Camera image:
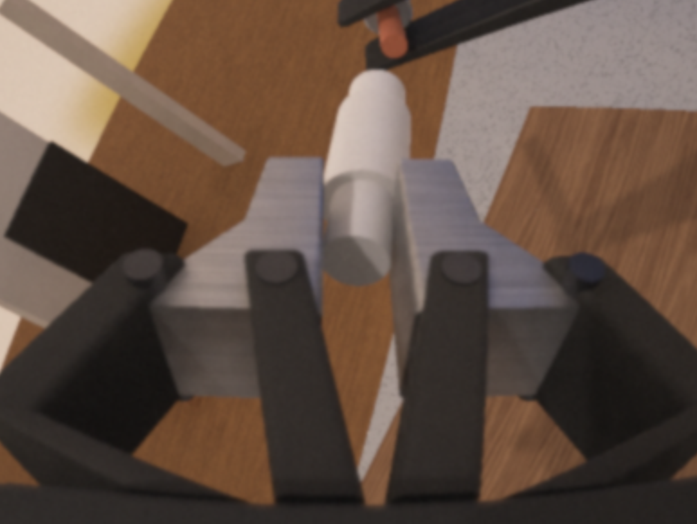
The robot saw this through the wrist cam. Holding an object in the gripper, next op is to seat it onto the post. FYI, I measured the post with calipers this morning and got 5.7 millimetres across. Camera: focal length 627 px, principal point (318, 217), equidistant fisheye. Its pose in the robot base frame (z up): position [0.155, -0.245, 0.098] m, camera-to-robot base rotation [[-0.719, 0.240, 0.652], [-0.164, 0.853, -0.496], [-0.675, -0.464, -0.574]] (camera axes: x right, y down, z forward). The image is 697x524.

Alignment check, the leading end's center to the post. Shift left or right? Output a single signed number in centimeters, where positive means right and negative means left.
0.51
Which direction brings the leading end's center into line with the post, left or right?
Right
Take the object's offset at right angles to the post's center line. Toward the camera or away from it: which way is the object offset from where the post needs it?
Away
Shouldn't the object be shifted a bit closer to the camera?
Yes
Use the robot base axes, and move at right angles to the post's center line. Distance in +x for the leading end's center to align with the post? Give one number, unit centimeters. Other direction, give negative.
-0.51
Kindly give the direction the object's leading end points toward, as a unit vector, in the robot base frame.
[0.23, -0.95, -0.23]
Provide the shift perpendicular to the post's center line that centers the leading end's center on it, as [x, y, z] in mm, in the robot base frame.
[-5.1, -1.6, -1.1]
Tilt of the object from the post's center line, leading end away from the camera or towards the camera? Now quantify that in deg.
1° away
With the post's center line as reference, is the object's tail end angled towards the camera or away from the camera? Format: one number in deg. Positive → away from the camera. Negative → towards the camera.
-1
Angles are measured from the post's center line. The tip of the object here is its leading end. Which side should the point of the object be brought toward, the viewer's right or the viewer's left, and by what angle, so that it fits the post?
The viewer's left, 7°
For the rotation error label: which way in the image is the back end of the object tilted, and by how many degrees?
Left, 7°
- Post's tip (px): (394, 46)
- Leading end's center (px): (377, 94)
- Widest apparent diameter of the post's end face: 26 px
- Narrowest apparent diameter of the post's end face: 23 px
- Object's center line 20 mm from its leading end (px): (370, 150)
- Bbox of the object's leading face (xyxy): [349, 69, 405, 117]
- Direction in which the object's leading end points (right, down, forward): [0.14, -0.65, 0.75]
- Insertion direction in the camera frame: [0.02, -0.65, 0.76]
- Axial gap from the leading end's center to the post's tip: 1.68 cm
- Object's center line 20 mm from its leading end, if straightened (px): (384, 151)
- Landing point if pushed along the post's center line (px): (372, 57)
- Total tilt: 7°
